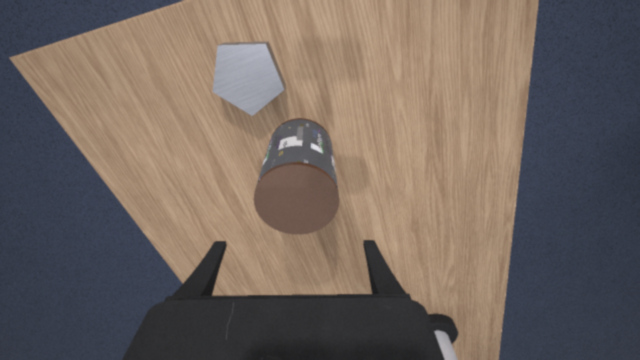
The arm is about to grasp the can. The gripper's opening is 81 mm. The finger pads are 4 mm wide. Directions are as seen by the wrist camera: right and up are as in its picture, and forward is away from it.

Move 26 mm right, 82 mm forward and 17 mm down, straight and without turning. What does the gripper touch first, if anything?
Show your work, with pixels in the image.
Path of the gripper's tip: (295, 242) to (333, 241)
Height above the table: 188 mm to 127 mm
Nothing is in the way.
Answer: Nothing

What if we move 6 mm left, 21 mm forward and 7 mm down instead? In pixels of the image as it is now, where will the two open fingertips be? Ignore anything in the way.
(227, 246) and (349, 245)

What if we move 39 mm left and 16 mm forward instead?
(173, 237) and (299, 237)
